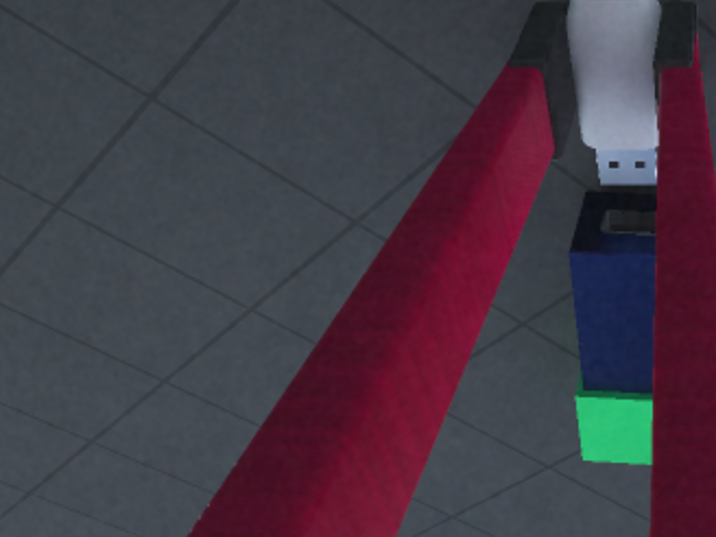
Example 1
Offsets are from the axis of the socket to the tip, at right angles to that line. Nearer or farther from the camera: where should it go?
nearer

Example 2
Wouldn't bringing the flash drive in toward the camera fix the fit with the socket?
Yes

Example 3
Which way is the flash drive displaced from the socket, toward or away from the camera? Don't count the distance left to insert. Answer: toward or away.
away

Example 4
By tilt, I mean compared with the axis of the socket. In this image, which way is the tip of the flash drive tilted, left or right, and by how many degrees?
Right, 2 degrees

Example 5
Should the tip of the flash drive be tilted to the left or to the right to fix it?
The tip should be tilted to the left.

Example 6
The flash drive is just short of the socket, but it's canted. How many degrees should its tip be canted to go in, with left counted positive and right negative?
+2°
